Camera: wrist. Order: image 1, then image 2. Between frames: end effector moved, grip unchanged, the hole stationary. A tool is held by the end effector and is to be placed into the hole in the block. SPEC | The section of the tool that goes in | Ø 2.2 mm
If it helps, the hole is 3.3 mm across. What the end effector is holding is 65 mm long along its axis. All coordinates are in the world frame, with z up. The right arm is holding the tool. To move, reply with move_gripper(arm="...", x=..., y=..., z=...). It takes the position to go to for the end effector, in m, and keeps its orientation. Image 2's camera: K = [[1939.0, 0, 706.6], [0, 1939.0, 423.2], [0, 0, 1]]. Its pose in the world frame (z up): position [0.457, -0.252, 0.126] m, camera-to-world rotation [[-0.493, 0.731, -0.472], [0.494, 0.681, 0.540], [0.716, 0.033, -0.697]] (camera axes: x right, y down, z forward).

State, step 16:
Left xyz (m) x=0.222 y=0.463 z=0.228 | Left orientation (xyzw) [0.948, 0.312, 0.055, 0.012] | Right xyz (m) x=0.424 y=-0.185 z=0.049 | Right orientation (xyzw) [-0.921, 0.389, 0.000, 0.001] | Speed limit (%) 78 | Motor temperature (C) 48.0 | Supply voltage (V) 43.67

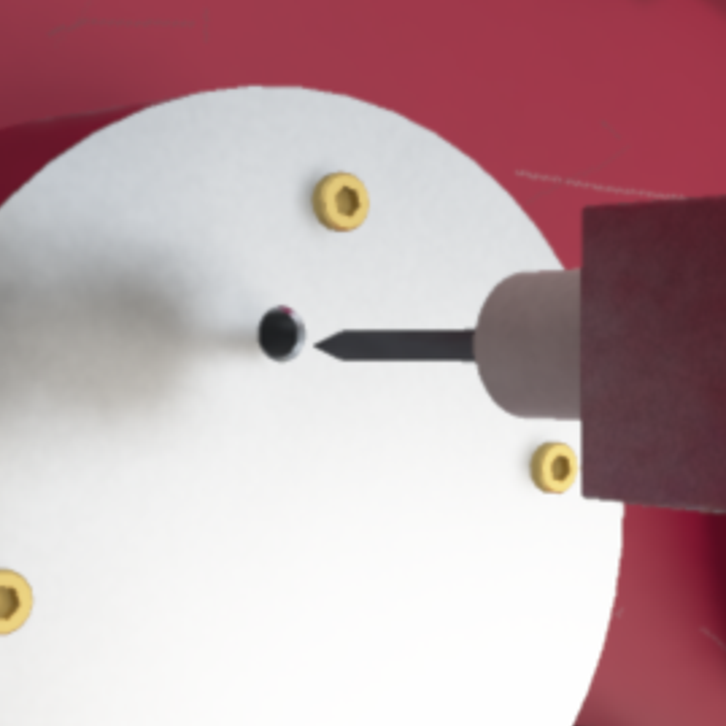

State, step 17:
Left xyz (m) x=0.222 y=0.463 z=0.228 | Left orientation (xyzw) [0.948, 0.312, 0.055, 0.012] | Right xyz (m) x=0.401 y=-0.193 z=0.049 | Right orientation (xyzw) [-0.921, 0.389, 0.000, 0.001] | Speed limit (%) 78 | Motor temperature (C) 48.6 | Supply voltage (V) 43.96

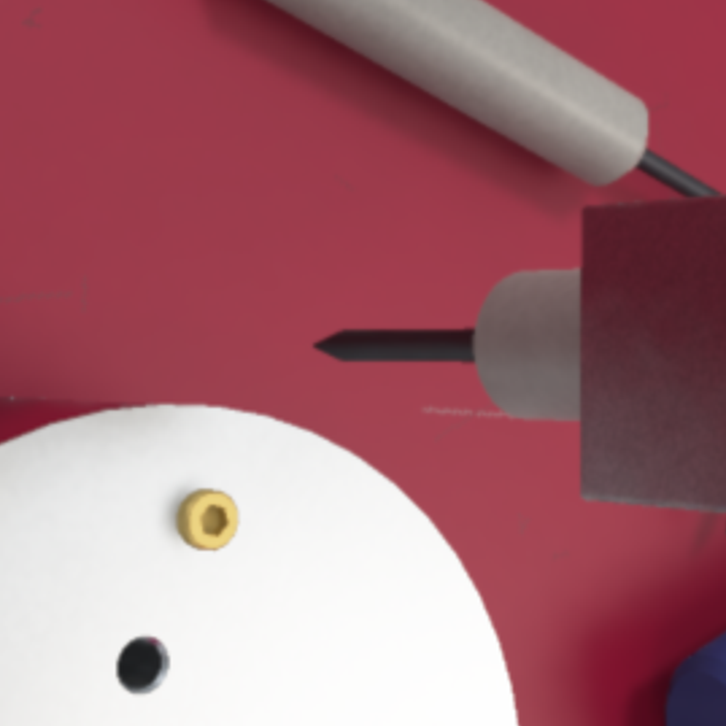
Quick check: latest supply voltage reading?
43.96 V

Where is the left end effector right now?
x=0.222 y=0.463 z=0.228

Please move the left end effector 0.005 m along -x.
move_gripper(arm="left", x=0.217, y=0.463, z=0.228)
